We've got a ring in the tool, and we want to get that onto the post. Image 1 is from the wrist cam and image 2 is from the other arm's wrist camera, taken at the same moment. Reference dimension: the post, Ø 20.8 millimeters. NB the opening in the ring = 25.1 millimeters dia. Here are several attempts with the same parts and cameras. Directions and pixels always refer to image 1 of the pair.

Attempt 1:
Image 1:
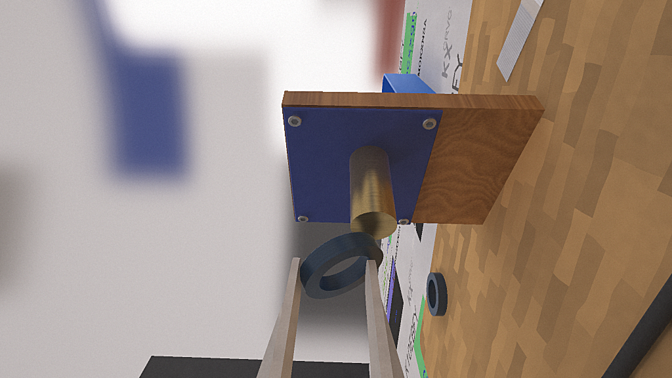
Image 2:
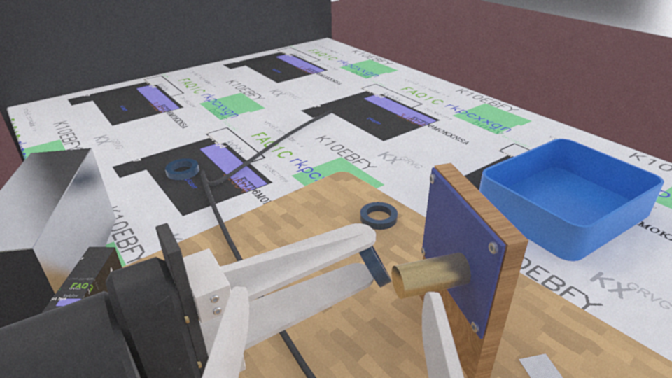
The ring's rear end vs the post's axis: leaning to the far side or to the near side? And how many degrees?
far side, 3 degrees
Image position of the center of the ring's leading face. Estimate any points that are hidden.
(338, 259)

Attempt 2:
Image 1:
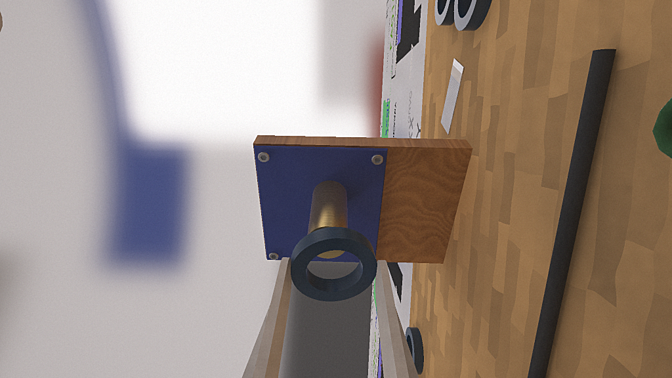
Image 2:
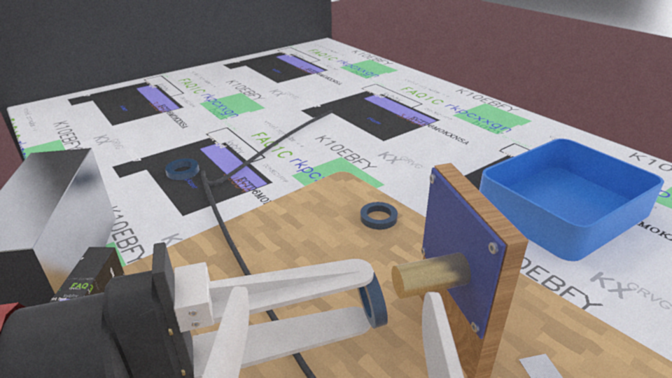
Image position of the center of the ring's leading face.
(332, 259)

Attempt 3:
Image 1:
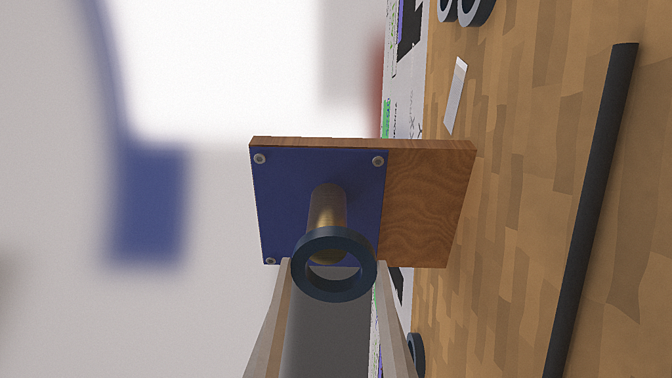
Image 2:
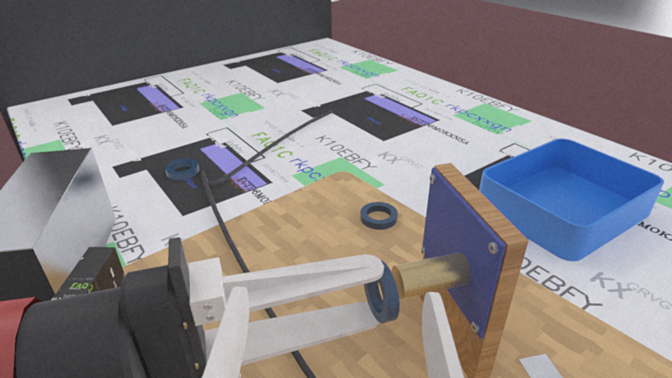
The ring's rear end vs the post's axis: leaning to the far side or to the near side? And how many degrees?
near side, 3 degrees
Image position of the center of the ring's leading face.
(334, 259)

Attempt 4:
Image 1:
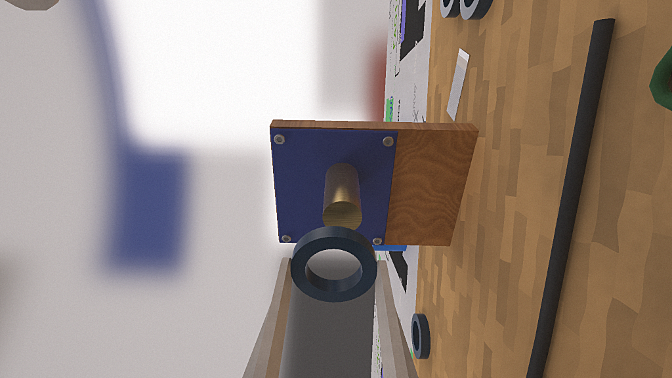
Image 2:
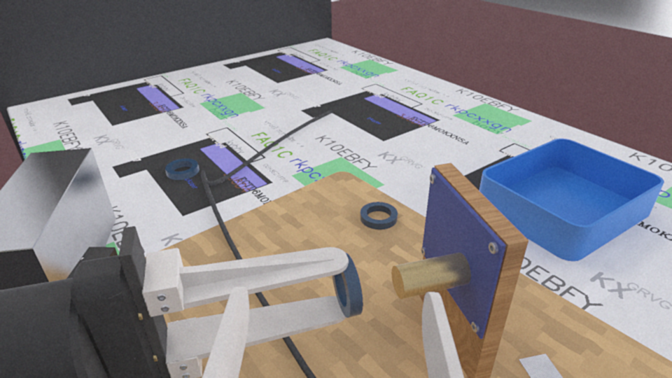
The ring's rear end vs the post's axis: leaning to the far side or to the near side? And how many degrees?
near side, 1 degree
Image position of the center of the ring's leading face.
(333, 259)

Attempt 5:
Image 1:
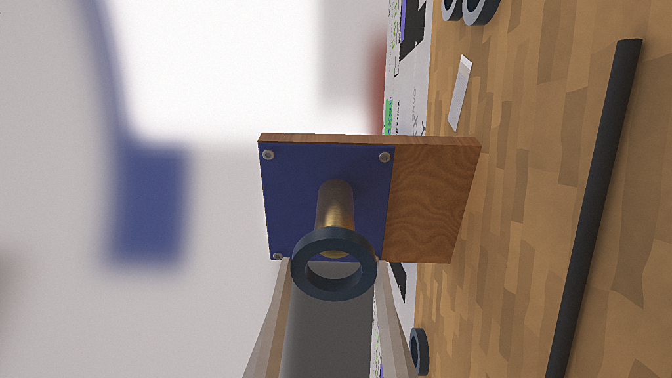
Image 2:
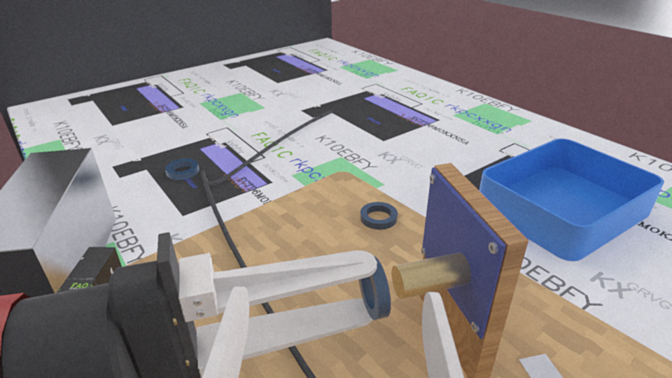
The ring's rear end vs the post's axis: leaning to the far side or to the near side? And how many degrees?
0 degrees
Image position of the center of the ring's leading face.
(333, 259)

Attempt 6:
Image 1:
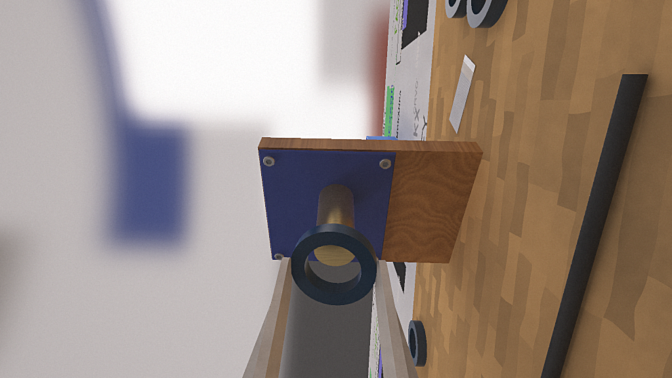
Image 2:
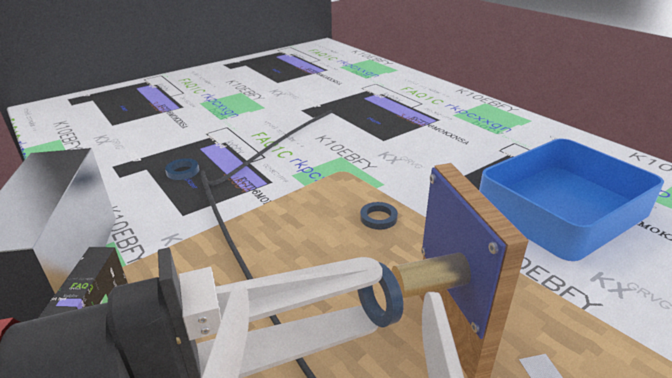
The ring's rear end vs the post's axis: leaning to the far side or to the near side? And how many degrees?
near side, 14 degrees
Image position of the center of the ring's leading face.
(334, 260)
